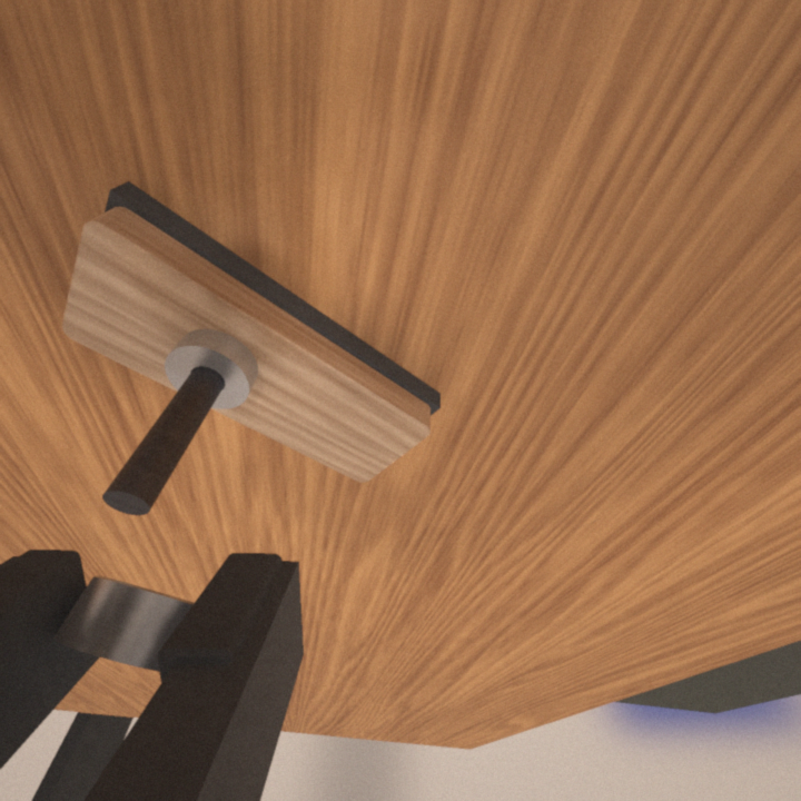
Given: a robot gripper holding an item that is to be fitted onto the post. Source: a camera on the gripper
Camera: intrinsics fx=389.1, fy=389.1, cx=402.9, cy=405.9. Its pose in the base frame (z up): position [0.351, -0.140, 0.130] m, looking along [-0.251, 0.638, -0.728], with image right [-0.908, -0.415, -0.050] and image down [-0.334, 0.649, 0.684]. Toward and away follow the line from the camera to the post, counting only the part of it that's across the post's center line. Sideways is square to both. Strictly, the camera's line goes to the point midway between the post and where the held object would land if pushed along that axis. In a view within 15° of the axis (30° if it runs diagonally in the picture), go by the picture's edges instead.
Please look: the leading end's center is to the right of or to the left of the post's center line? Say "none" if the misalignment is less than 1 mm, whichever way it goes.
Right
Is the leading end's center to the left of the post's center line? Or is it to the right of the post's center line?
Right
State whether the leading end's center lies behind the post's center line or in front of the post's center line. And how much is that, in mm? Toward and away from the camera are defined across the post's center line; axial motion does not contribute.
13.8 mm in front
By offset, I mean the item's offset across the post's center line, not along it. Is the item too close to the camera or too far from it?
Too close
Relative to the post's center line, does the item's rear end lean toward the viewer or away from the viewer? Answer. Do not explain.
Away
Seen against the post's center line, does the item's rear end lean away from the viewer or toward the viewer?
Away
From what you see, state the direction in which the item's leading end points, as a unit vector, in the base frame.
[-0.08, -0.26, -0.96]
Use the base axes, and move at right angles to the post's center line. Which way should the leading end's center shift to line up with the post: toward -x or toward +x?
+x
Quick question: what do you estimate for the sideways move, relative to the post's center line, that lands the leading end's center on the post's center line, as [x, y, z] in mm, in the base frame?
[16.1, 10.8, 0.0]
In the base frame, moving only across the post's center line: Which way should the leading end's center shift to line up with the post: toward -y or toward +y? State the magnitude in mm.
10.8 mm +y
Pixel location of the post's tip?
(126, 503)
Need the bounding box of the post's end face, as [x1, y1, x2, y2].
[102, 491, 149, 515]
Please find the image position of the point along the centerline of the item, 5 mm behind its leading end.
(151, 633)
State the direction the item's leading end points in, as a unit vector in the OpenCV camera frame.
[0.23, -0.80, 0.55]
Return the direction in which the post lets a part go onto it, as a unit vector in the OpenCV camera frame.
[0.05, -0.68, 0.73]
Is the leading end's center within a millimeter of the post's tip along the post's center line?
No
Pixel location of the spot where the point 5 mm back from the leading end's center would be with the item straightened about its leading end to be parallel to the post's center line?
(154, 632)
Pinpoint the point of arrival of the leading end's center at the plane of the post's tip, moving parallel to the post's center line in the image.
(216, 498)
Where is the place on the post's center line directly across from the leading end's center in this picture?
(64, 598)
